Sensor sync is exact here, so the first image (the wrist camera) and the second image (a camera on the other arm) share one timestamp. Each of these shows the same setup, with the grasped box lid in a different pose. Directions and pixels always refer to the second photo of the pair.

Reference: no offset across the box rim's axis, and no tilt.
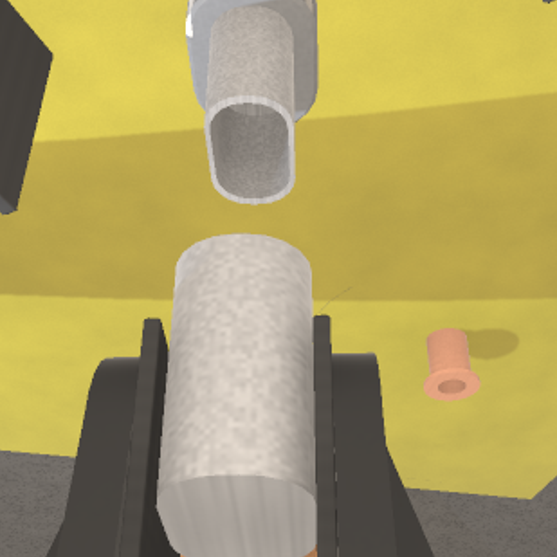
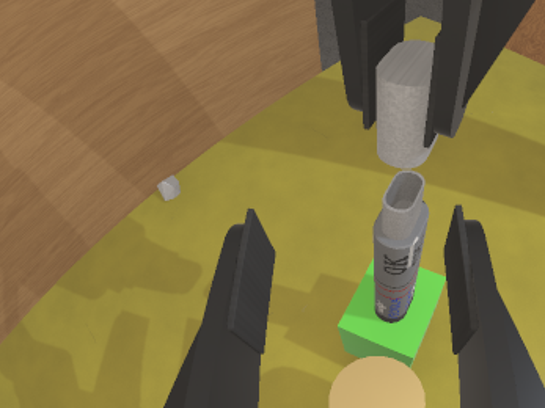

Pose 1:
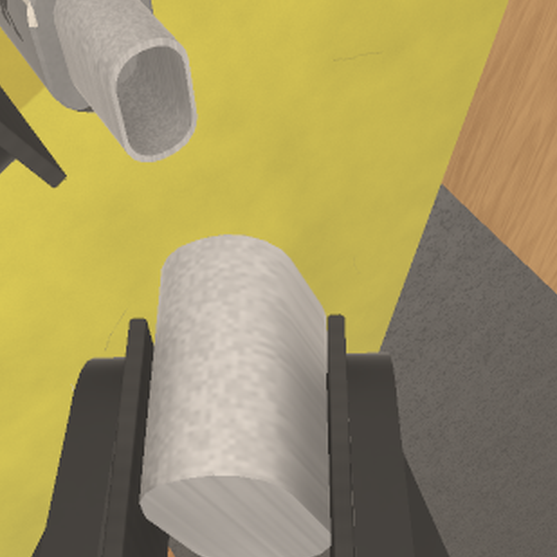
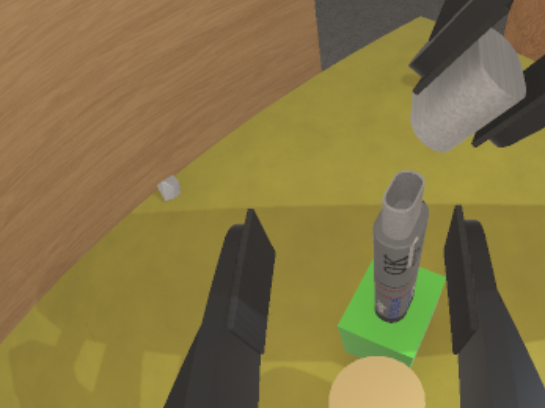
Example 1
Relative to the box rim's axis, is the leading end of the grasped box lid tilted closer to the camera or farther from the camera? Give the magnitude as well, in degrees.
farther, 8°

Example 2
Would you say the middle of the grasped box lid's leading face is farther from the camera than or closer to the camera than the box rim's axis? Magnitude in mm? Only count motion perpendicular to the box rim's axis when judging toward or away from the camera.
farther, 1.4 mm
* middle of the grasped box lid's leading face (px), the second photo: (432, 116)

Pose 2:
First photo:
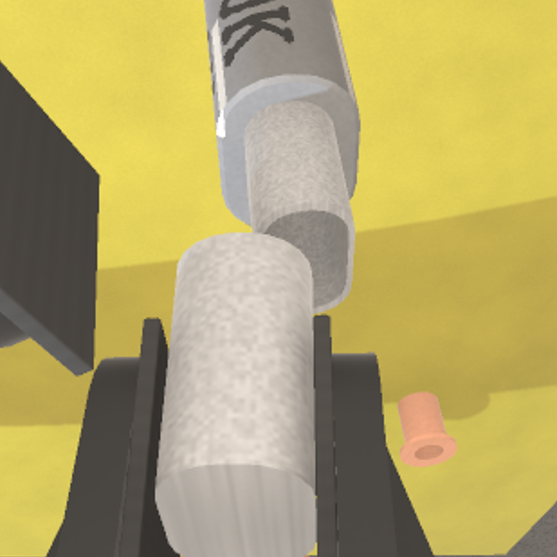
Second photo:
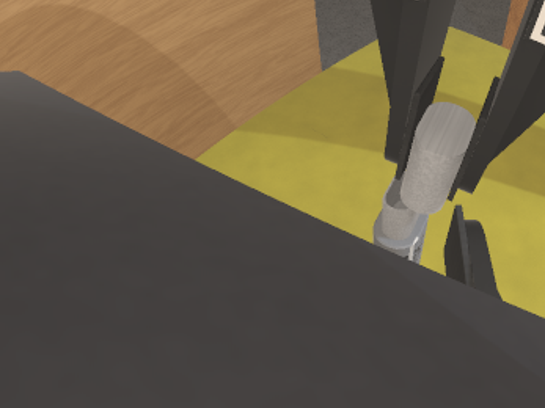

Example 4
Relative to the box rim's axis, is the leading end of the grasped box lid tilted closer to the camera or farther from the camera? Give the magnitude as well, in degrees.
farther, 1°
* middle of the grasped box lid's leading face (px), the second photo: (426, 186)

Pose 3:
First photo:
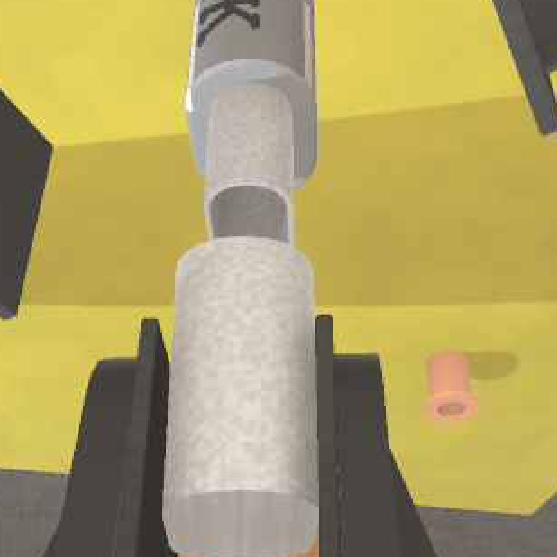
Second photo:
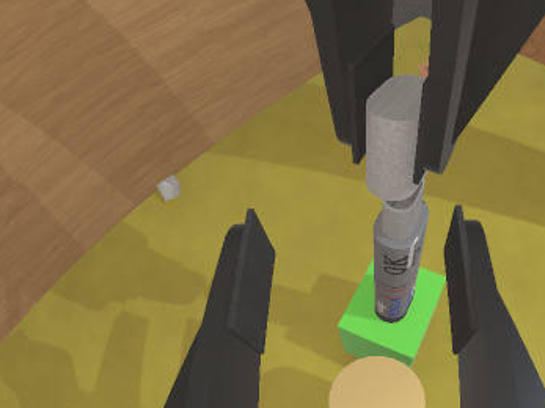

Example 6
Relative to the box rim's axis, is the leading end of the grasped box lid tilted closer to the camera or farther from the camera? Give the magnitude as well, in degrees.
closer, 4°

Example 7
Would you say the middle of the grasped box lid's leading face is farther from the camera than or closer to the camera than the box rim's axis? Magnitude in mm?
closer, 6.3 mm
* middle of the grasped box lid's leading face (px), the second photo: (398, 174)

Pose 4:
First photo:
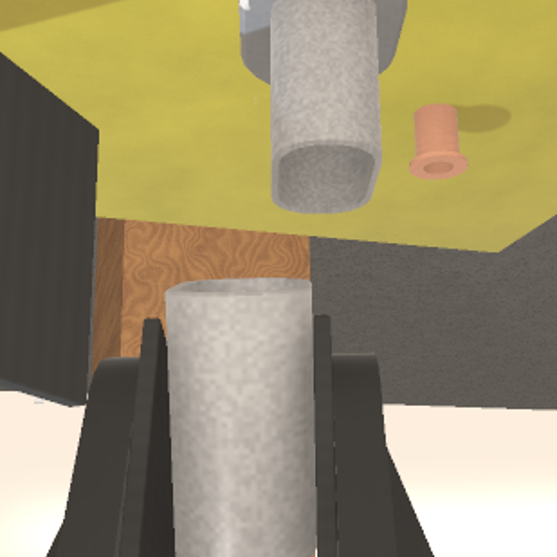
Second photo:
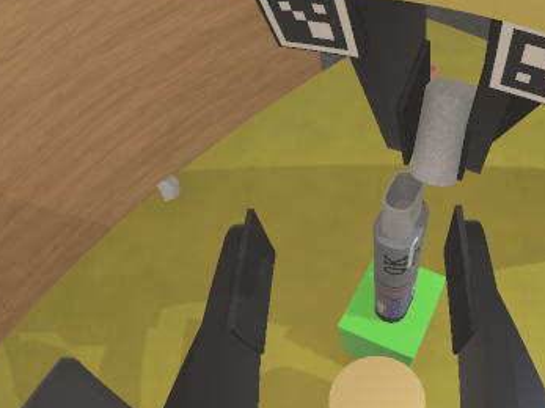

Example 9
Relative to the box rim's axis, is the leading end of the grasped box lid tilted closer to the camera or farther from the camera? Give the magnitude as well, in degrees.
closer, 21°

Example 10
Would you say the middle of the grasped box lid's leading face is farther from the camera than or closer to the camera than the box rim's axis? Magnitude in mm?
farther, 2.0 mm
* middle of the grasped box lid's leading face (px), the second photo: (436, 169)
